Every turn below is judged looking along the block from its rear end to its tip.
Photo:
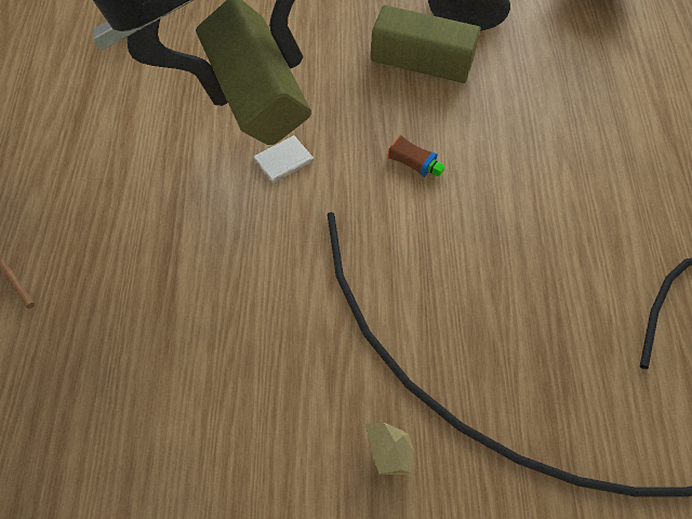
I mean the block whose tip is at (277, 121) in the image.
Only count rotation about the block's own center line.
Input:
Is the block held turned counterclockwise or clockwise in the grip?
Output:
clockwise
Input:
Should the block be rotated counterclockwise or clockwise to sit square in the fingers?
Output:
counterclockwise
